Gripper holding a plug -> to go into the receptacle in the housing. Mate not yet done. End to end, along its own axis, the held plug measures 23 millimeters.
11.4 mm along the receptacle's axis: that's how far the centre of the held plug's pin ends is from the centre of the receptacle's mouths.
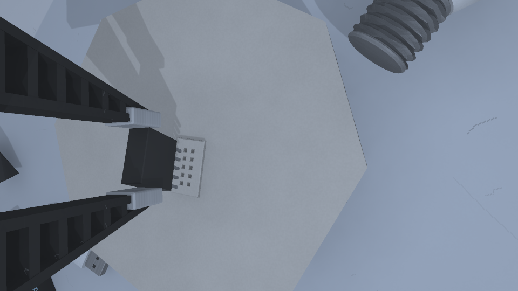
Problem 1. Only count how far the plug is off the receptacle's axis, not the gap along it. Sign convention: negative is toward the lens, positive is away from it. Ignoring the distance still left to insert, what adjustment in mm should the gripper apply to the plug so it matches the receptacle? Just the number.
1

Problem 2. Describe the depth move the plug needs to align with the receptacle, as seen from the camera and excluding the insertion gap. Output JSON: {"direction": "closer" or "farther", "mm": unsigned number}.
{"direction": "farther", "mm": 1}

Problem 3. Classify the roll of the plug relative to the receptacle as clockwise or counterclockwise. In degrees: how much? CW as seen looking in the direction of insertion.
9 degrees counterclockwise

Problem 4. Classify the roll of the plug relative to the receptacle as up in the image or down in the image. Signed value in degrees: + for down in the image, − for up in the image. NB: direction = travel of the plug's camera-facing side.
-9

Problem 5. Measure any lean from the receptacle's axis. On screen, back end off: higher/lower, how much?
Higher, 14°

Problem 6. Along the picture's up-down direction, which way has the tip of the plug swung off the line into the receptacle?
Downward
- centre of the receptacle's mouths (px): [186, 167]
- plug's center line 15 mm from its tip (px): [150, 160]
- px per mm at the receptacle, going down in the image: 2.4
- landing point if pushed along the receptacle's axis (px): [189, 167]
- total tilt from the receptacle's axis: 14 degrees
